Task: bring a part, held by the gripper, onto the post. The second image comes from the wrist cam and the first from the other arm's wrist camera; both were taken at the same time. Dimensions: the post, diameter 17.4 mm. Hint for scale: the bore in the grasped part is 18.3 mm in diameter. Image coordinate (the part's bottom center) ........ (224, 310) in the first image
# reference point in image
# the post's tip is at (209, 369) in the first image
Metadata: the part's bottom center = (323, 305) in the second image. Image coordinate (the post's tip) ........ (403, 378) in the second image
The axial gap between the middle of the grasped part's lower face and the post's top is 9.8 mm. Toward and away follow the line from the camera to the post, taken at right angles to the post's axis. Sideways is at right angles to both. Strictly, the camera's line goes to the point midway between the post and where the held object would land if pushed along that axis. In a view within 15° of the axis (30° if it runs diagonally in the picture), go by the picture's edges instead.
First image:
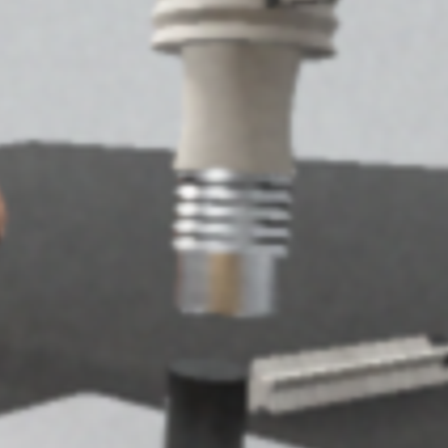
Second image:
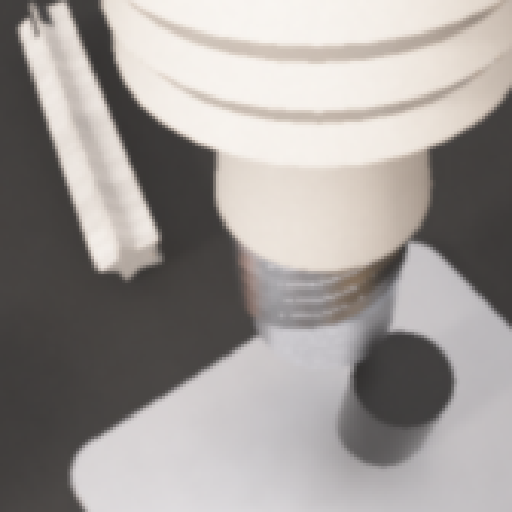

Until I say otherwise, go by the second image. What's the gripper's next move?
Tilt the part's tail end 5 deg right, pivoting on its bottom. Move the part 15.7 mm right and 3.3 mm towards the camera. Then push it straight on.
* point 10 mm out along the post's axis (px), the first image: (212, 322)
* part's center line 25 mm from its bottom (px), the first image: (232, 198)
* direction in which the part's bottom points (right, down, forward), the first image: [-0.06, 1.00, 0.03]
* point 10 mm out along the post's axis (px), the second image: (415, 352)
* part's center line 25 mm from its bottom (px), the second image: (323, 208)
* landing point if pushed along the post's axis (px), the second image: (318, 333)
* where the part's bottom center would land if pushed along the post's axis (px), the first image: (221, 353)
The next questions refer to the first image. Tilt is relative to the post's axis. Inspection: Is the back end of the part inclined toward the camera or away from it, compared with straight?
The back end is inclined 5° away from the camera.
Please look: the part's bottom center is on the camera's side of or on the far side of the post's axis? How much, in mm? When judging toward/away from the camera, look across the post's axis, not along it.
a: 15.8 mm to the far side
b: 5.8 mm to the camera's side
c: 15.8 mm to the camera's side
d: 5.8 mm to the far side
a
